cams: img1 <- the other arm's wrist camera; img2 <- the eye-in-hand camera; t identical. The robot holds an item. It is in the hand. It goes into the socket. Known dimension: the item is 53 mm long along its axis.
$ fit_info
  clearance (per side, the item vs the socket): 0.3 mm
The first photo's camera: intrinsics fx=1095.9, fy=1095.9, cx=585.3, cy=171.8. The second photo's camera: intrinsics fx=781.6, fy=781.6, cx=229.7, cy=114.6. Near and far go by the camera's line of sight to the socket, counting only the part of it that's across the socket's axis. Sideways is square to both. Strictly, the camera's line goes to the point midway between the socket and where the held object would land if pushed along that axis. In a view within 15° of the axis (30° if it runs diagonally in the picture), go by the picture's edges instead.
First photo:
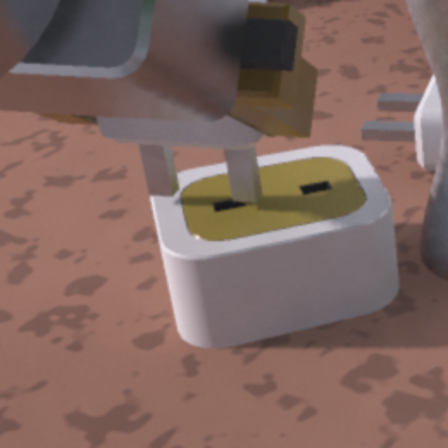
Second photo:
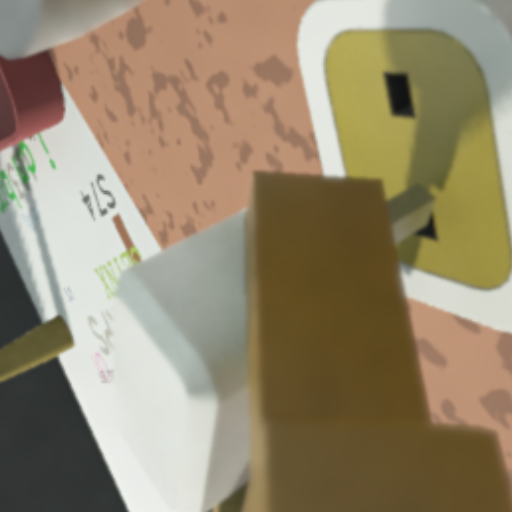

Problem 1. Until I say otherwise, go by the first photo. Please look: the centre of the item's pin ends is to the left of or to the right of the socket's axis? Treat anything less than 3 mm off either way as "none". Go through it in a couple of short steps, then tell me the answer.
Tip at (206,196), socket at (273,195)
Gap along the axis ≈ 2.3 mm
Pushed straight in, it lands at (207,204)
Its miss has a component of 65.8 px to the left
Scale that way ≈ 4.09 px/mm
Offset = 65.8 / 4.09 = 16.1 mm
Answer: Left

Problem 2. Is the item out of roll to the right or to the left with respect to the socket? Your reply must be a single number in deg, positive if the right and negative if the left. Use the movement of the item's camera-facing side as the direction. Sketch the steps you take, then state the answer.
Across its tip, its midline runs from (153,193) to (260,200)
Matched to the socket, that would run from (147,207) to (263,185)
So it's rolled about 31° to the left
Answer: -31

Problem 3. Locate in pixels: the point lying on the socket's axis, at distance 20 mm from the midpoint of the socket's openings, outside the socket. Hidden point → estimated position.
(262,126)

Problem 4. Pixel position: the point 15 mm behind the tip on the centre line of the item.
(196,143)

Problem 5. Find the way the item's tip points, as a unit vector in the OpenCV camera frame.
[0.00, 0.88, 0.47]

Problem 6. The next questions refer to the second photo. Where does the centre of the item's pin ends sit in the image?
(408,246)

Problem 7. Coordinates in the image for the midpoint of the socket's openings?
(410,157)

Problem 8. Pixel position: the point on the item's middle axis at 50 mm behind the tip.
(165,397)

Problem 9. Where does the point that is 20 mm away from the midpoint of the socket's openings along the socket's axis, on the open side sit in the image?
(322,205)

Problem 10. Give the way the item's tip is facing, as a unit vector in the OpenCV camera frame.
[0.79, -0.34, 0.51]

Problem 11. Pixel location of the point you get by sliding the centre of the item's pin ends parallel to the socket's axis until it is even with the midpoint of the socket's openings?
(417,241)
